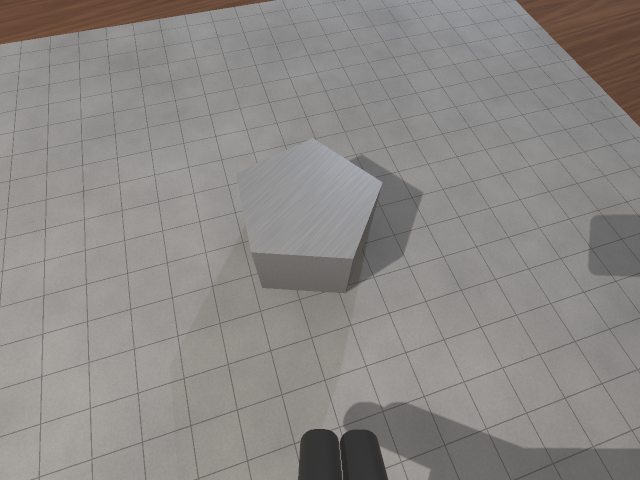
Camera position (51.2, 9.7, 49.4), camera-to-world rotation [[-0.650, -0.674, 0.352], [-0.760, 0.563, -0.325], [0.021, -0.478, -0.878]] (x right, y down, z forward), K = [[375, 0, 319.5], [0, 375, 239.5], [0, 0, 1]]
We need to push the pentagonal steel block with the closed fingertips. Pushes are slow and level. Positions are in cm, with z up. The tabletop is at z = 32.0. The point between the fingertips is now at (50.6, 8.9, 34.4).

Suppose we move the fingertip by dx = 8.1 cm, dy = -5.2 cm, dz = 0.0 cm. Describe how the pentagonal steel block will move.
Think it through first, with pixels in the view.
The push goes from (339, 442) to (305, 214).
In the view, it goes mostly up.
The center of mass is at (307, 221). Projected to the push's height, it's at (307, 216).
The push's line passes through the center of mass.
Pushing up, through the center of mass, slides it with almost no turn.
Answer: It slides along with almost no turn.
